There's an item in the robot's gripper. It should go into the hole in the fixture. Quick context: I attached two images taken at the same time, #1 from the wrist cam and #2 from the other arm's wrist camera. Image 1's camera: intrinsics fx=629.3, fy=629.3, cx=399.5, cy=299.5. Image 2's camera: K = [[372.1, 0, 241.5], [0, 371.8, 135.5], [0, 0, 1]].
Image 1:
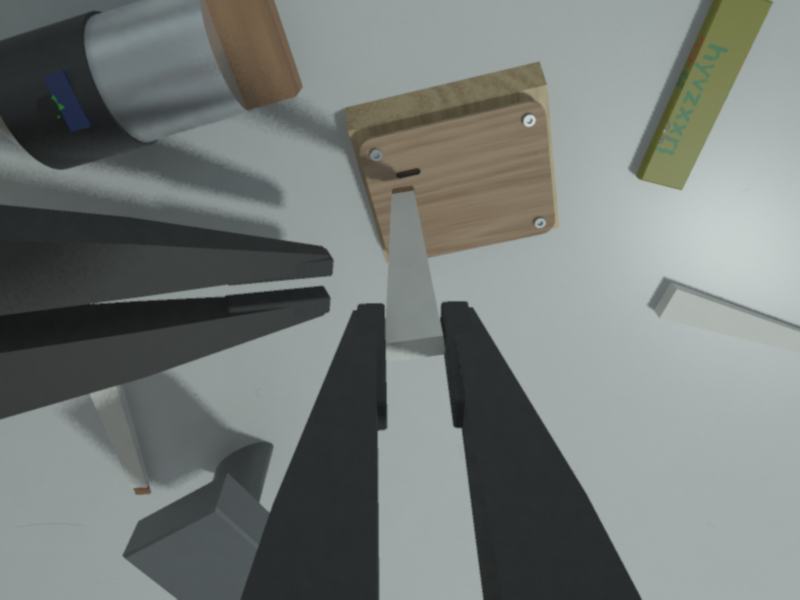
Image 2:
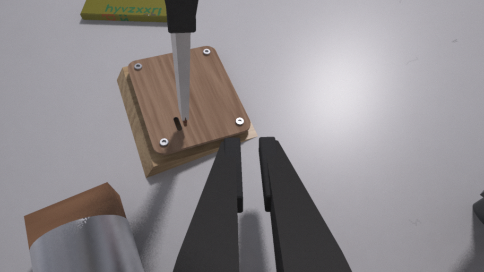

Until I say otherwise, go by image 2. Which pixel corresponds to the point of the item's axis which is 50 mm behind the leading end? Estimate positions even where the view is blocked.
(180, 41)
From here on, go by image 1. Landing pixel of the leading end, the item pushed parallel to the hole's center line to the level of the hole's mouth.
(402, 181)
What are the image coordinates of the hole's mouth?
(408, 173)
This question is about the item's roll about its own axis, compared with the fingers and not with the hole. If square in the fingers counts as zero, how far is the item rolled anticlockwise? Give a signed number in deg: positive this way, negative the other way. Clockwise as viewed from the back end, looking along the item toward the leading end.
8
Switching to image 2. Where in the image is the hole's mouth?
(177, 123)
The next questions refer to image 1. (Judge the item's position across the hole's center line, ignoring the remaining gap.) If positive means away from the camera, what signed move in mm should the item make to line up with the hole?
-2.9 mm
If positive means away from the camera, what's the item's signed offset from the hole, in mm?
+2.9 mm
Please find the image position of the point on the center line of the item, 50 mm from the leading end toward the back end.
(409, 276)
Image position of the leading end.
(402, 189)
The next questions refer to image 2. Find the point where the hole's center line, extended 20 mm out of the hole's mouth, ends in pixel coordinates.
(175, 98)
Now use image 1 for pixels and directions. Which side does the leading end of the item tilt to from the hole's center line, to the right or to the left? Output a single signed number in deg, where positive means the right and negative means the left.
0
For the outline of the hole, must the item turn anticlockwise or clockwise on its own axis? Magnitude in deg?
Anticlockwise, 4°
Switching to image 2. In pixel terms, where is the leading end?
(184, 120)
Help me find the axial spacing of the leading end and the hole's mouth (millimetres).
5.2 mm
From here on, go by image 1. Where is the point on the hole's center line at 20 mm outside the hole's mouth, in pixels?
(411, 202)
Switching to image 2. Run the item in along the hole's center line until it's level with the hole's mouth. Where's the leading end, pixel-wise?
(184, 126)
